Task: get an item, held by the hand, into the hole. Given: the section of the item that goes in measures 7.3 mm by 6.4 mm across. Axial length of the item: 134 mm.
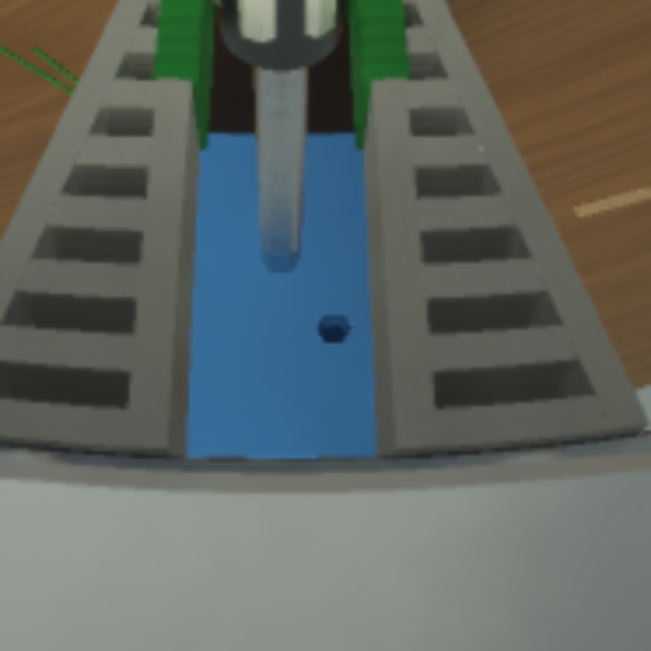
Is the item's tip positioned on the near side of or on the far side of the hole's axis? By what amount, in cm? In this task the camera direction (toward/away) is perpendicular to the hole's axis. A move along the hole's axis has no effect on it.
Far side, 0.10 cm
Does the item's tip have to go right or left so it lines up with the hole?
Right
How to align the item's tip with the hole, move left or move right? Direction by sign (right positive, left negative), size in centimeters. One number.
1.14
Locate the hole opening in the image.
(333, 327)
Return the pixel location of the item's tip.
(280, 259)
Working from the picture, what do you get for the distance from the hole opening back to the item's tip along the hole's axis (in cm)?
3.51 cm
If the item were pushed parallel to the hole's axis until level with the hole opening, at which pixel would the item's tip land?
(280, 320)
